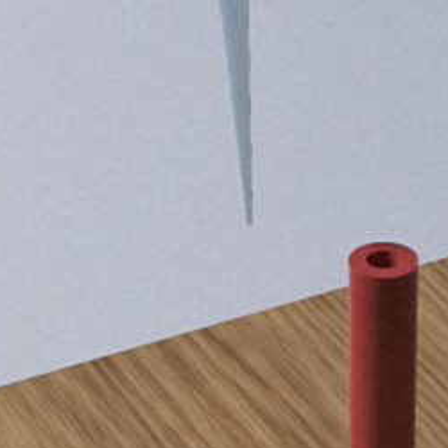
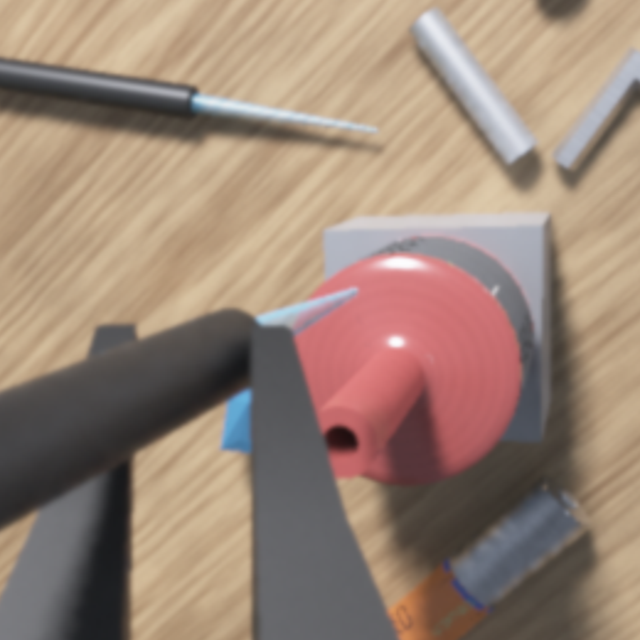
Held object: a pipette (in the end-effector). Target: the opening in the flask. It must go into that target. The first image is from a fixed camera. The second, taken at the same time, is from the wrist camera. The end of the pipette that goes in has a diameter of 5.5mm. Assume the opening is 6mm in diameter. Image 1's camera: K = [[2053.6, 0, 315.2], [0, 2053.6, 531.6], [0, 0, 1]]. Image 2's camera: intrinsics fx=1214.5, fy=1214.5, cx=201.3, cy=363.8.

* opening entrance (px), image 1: [383, 259]
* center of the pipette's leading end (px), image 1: [249, 223]
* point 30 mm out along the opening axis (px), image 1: [384, 97]
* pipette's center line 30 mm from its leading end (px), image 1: [238, 68]
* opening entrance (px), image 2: [340, 442]
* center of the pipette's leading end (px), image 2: [355, 292]
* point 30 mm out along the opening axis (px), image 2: [295, 496]
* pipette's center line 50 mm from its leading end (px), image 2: [240, 345]
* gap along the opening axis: 0.0019 m
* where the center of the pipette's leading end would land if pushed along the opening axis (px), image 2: [357, 290]
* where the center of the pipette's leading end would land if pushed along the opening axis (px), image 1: [250, 233]

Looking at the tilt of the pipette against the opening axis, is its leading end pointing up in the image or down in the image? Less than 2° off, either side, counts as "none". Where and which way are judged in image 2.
none

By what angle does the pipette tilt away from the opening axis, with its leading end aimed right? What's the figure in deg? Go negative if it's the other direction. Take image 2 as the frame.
4

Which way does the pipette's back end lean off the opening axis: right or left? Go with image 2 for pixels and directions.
left

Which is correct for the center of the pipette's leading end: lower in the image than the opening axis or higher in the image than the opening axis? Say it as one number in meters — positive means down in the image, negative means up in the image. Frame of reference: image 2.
-0.0246

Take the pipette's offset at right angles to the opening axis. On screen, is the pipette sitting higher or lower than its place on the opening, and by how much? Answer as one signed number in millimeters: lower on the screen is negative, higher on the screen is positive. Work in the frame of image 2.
+24.6 mm

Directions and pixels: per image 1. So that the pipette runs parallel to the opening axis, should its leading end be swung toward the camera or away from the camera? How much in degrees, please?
toward, 4°

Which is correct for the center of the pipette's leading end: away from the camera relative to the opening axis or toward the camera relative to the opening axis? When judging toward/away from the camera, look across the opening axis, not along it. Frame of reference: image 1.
away

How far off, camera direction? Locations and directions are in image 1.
9.6 mm too far from the camera.
